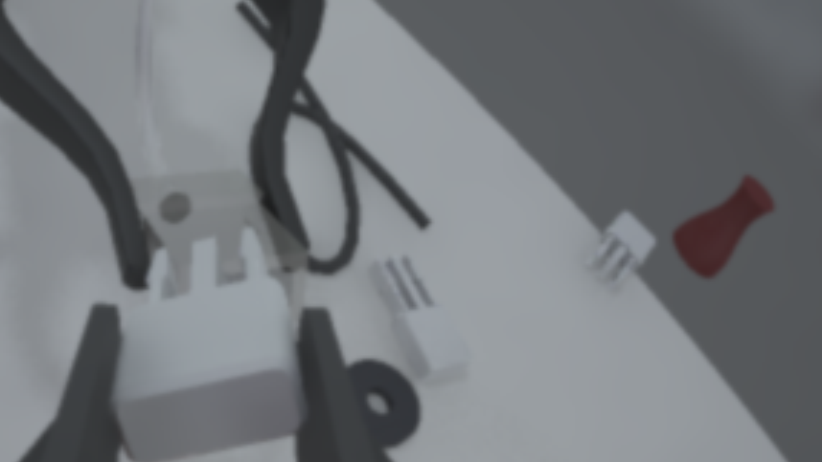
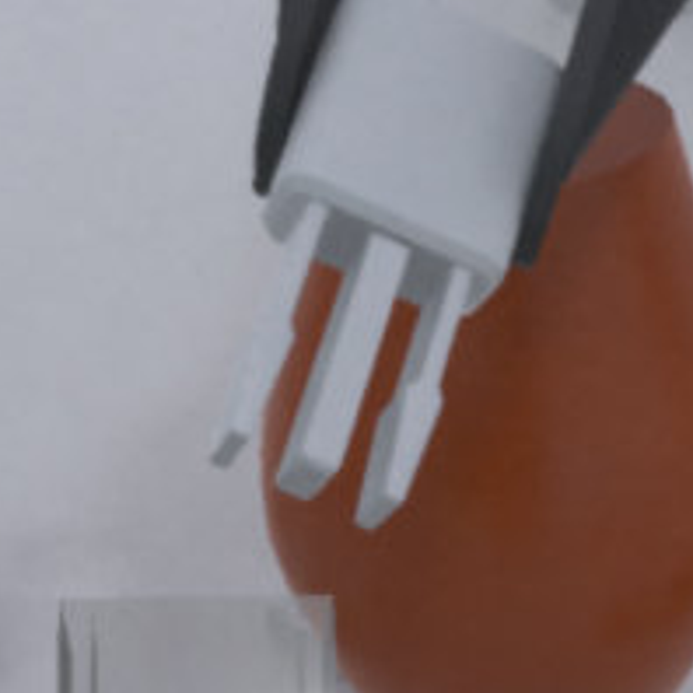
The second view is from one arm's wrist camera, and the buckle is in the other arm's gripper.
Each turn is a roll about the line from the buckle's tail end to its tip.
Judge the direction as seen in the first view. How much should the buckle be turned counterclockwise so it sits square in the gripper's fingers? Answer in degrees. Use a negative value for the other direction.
-15
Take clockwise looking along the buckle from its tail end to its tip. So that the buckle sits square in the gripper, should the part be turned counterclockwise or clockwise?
clockwise
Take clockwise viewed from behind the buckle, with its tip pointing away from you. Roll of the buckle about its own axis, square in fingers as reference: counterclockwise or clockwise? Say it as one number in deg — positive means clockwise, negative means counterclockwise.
-15
